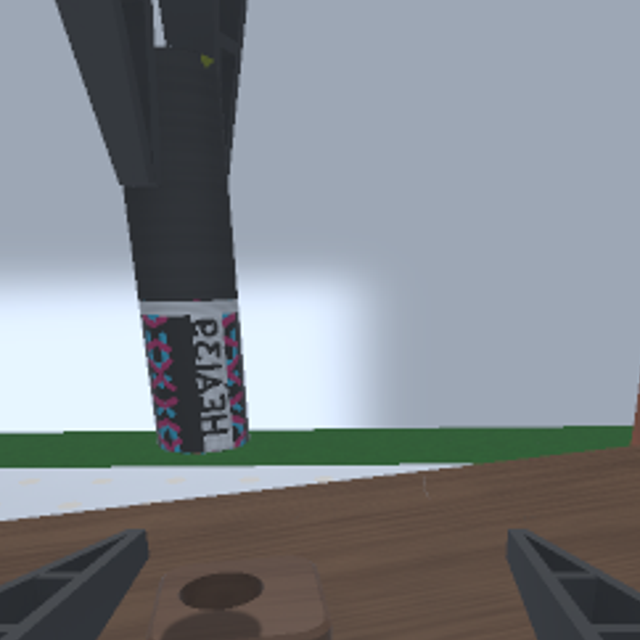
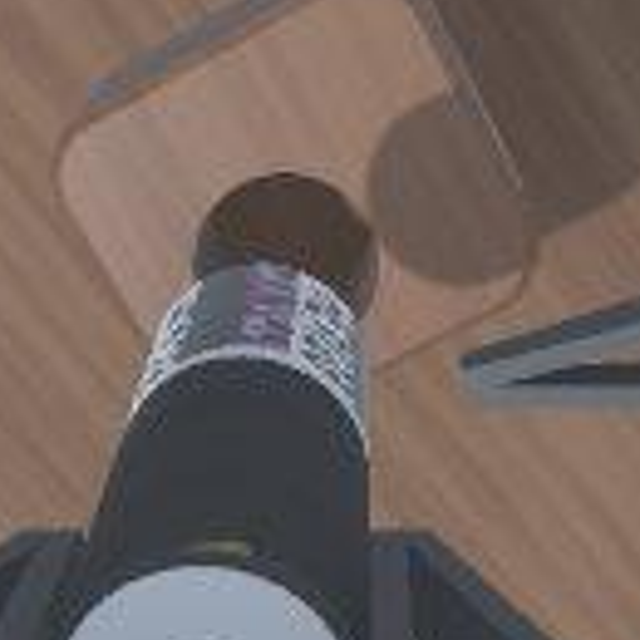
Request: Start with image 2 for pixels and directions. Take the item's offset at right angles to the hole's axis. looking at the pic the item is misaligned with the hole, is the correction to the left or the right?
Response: to the right
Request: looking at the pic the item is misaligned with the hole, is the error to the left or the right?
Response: to the left
